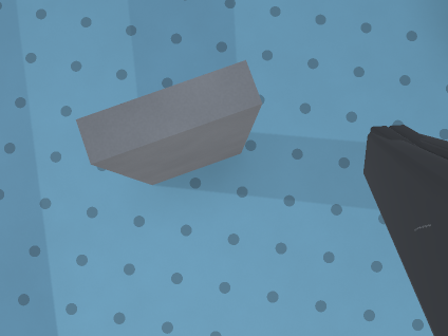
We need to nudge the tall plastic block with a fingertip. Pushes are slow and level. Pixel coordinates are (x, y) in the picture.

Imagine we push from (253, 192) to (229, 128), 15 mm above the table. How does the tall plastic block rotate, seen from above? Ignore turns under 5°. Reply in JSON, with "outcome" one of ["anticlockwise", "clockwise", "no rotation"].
{"outcome": "anticlockwise"}
